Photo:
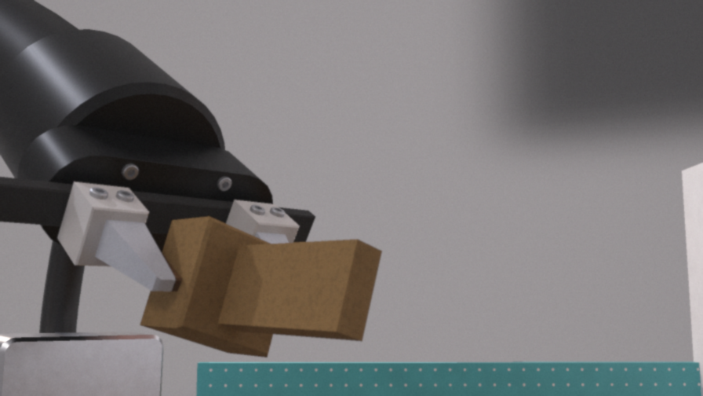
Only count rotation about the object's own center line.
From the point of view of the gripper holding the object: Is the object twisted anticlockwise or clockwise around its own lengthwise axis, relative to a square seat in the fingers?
anticlockwise
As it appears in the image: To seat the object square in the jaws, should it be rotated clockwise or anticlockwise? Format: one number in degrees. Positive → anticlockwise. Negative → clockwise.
16
